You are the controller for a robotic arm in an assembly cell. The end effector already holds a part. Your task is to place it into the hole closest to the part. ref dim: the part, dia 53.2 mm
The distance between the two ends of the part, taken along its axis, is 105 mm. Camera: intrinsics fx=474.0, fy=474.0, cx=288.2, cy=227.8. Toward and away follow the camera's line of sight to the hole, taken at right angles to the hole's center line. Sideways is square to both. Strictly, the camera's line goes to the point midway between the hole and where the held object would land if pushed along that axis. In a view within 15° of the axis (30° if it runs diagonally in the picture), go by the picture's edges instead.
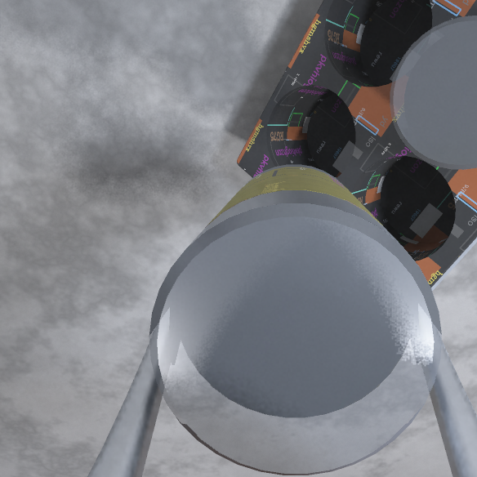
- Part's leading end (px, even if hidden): (293, 231)
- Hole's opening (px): (399, 210)
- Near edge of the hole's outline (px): (450, 188)
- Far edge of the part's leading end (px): (240, 261)
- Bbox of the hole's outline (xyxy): [349, 155, 455, 262]
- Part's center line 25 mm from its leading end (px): (294, 246)
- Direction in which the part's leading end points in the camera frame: [0.01, -0.20, 0.98]
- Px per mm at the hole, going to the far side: 1.9
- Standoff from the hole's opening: 7.7 cm
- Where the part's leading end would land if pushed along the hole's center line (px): (364, 204)
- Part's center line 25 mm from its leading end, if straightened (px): (258, 245)
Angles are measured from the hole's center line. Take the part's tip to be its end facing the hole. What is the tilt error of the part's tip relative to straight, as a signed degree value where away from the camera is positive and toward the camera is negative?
+27°
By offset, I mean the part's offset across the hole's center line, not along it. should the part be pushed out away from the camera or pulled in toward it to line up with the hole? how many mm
pulled in toward the camera, 16 mm
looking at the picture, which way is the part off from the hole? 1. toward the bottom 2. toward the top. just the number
2
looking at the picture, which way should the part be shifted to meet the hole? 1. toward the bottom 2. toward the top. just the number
1
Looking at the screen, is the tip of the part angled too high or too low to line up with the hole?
Too high
